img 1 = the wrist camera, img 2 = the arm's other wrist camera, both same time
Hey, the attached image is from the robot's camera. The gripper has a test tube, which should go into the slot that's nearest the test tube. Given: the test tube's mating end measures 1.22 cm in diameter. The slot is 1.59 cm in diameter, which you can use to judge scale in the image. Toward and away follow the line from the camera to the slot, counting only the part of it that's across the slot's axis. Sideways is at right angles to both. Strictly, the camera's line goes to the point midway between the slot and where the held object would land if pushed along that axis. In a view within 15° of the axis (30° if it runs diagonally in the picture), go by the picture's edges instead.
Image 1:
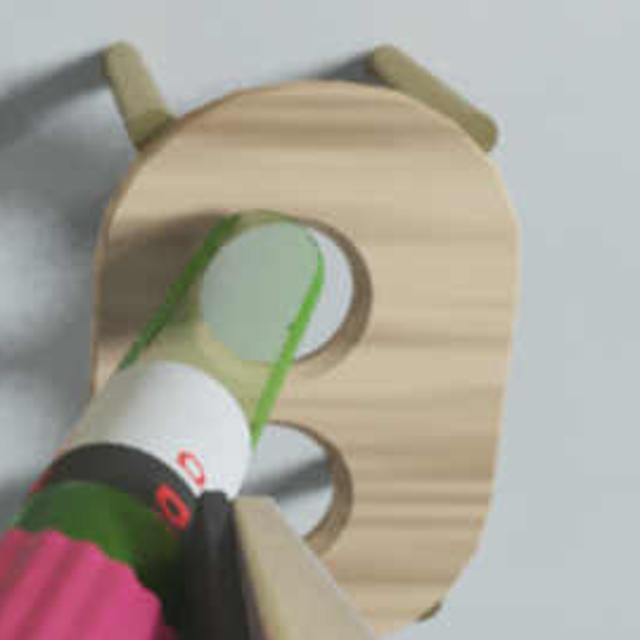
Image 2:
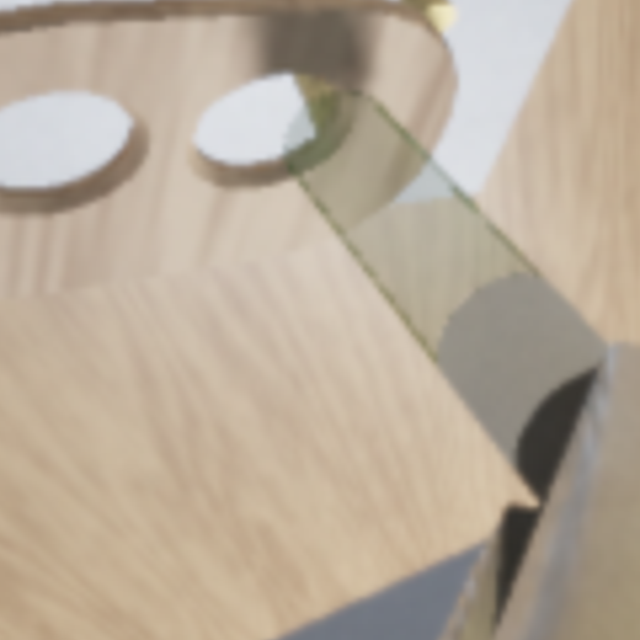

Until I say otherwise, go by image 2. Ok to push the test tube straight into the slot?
Not yet. Tilt the test tube's back end 9 deg to the left and 20 deg further from the camera, pivoting on its tip. Shift the test tube 6.0 mm to the left. Then guide it straight in.
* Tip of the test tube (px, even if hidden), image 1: x=263, y=265
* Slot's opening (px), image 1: x=280, y=302
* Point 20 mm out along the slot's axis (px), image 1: x=328, y=389
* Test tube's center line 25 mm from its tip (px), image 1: x=207, y=367
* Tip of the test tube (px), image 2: x=334, y=136
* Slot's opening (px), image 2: x=272, y=134
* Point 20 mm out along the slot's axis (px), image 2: x=332, y=282
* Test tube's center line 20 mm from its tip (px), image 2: x=412, y=228
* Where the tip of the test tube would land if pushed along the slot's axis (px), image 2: x=324, y=112
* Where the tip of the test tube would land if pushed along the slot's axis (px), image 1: x=256, y=253
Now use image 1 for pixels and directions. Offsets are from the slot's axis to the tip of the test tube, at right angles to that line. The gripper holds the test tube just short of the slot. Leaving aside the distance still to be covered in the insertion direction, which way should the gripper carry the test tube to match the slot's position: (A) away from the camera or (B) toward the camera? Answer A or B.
A
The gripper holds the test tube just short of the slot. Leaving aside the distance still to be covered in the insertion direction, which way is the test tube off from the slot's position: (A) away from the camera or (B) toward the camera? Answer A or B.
B
